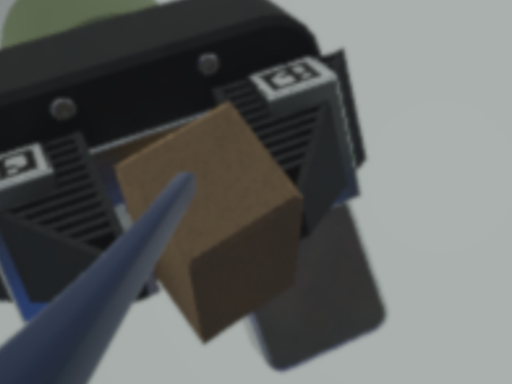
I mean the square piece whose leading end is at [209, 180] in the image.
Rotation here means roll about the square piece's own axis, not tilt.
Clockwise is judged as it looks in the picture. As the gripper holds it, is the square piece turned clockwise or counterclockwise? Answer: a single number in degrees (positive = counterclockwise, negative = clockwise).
12
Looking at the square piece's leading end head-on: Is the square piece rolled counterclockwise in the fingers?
yes
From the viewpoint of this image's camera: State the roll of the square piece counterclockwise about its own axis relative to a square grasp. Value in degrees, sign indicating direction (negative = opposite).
12
